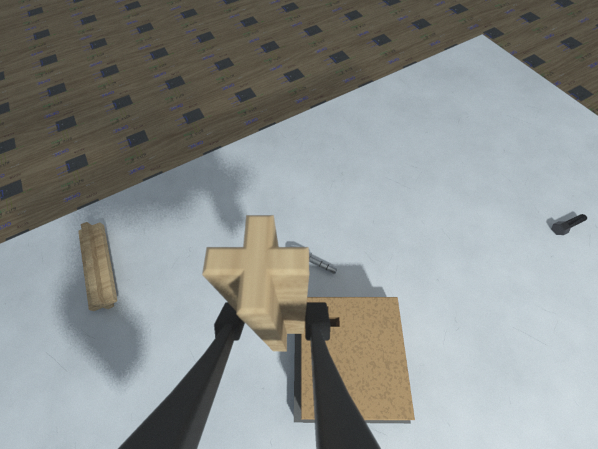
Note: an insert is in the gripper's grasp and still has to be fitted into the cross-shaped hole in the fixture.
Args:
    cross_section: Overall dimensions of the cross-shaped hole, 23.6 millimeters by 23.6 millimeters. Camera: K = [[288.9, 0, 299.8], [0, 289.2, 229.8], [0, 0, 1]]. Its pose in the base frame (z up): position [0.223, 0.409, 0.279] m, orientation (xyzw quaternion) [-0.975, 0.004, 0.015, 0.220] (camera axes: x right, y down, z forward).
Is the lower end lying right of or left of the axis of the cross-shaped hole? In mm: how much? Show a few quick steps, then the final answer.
Lower end at (280, 326), cross-shaped hole at (324, 321)
Gap along the axis ≈ 81.1 mm
Pushed straight in, it lands at (290, 340)
Its miss has a component of 33.9 px left
Scale that way ≈ 1.31 px/mm
Offset = 33.9 / 1.31 = 25.9 mm
Answer: 25.9 mm left
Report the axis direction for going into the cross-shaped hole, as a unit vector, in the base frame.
[0.00, 0.00, -1.00]
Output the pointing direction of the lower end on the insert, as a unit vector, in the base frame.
[-0.03, -0.03, -1.00]
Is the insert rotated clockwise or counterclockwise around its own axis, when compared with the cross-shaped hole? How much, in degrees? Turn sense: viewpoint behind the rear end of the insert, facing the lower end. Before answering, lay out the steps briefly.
Across its lower end, its midline runs from (259, 326) to (301, 326)
Matched to the cross-shaped hole, that would run from (259, 326) to (301, 327)
So it's rolled about 0°
Answer: 0 degrees
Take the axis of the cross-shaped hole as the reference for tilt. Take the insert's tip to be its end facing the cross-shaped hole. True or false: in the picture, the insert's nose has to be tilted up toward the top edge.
True
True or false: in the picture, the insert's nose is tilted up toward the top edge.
False
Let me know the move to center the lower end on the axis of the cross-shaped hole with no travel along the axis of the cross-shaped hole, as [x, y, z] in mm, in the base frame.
[25.8, 13.5, 0.0]
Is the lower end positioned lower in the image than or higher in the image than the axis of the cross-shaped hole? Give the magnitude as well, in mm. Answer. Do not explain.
13.5 mm lower
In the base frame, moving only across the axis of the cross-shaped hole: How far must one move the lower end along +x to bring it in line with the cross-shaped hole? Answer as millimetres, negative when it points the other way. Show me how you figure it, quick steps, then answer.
Move right ≈ 25.8 mm, along [1.00, 0.00, 0.00]
Move down in the image ≈ -13.5 mm, along [0.00, -1.00, 0.00]
x: 25.8 × 1.0 + -13.5 × 0.0 = 25.8 mm
Answer: 25.8
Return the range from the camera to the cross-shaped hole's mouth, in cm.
23.4 cm
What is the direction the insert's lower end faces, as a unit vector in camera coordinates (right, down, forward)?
[0.00, 0.46, 0.89]
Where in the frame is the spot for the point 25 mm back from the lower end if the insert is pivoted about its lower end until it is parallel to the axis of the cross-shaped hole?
(275, 319)
